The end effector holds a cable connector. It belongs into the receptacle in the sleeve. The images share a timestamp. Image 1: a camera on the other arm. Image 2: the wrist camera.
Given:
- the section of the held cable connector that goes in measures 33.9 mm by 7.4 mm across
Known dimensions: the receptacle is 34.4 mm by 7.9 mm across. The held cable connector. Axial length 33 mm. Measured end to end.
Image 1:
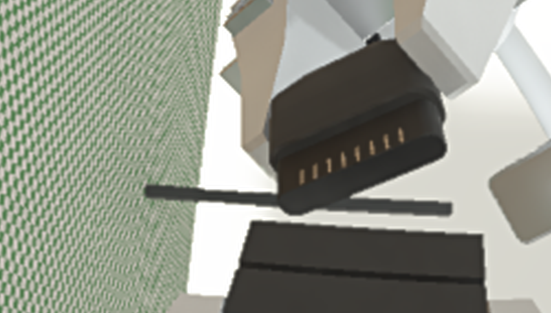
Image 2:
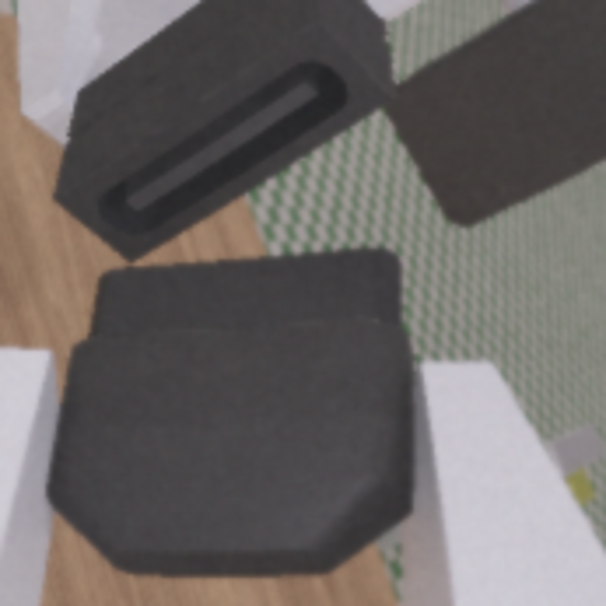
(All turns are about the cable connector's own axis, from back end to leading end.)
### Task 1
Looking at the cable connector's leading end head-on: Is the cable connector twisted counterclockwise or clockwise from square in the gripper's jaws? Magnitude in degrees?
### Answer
14.8 deg clockwise
